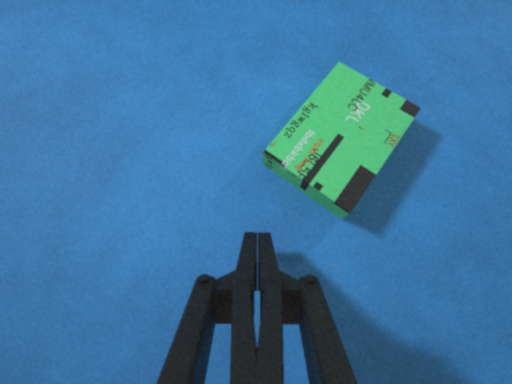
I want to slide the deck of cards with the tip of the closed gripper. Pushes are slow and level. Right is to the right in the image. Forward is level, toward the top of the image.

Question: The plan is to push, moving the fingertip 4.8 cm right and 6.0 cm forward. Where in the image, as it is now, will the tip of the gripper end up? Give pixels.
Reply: [329, 153]

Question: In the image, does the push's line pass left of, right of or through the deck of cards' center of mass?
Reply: Through it

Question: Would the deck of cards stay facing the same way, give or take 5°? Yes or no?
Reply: Yes
